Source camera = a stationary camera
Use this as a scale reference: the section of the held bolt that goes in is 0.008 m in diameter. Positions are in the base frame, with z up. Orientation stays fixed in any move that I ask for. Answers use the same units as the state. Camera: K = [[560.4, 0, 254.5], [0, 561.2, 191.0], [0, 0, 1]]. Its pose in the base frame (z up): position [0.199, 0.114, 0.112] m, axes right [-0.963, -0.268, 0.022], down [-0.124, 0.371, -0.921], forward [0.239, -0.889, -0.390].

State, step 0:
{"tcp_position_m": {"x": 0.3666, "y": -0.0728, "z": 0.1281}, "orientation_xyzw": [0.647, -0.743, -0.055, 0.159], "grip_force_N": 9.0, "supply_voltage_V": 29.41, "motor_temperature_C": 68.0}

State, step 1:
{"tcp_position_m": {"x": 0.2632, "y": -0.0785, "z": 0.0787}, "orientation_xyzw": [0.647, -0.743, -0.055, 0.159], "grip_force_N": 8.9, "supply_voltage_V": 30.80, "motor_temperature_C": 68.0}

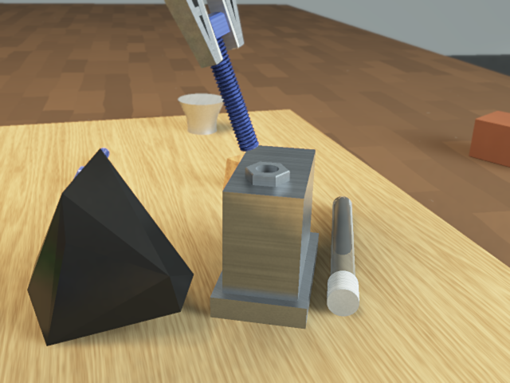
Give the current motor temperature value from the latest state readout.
68.0 C
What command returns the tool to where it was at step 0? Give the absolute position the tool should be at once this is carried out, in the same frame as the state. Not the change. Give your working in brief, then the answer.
Now at {"x": 0.2632, "y": -0.0785, "z": 0.0787}
Move by {"x": 0.1034, "y": 0.0057, "z": 0.0494}
x: 0.2632 + 0.1034 = 0.3666
y: -0.0785 + 0.0057 = -0.0728
z: 0.0787 + 0.0494 = 0.1281
Answer: {"x": 0.3666, "y": -0.0728, "z": 0.1281}
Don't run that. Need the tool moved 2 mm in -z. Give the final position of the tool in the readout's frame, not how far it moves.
{"x": 0.2632, "y": -0.0785, "z": 0.0767}
